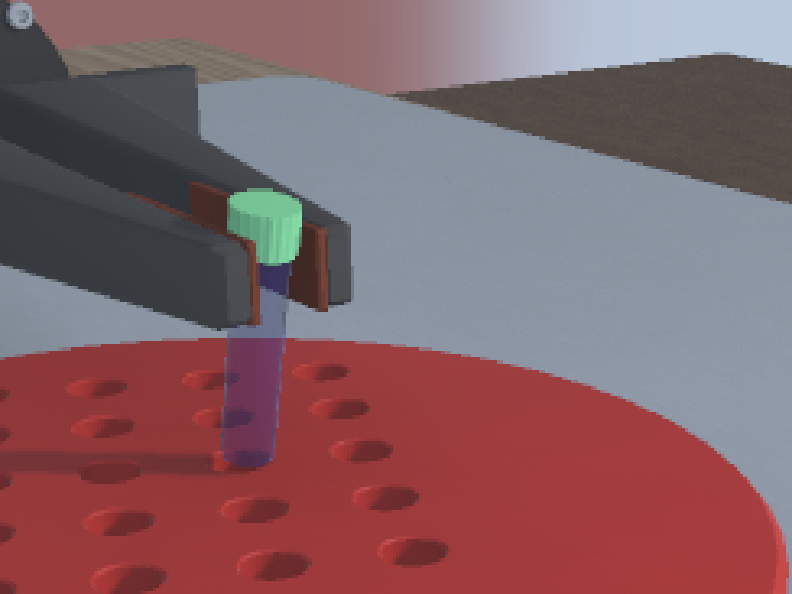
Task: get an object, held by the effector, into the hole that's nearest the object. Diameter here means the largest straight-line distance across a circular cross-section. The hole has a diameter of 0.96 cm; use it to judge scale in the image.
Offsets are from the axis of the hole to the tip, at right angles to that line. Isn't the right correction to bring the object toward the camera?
No
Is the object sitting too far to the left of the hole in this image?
No
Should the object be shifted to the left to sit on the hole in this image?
Yes
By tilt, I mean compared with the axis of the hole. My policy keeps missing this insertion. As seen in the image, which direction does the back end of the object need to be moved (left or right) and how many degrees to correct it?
Left, 7 degrees
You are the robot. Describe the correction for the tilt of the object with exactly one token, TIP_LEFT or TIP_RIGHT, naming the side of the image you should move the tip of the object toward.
TIP_RIGHT
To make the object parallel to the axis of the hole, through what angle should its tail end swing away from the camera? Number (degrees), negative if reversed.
9
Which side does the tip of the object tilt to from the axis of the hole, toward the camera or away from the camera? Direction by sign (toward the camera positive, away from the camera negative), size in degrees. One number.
-9
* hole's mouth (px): (238, 460)
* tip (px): (247, 455)
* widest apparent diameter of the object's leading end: 49 px
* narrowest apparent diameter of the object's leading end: 24 px
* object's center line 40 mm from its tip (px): (265, 217)
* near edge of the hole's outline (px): (238, 471)
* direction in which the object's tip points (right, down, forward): [-0.15, 0.81, 0.56]
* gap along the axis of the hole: 1.8 mm
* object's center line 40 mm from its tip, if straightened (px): (232, 202)
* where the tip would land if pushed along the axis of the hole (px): (247, 465)
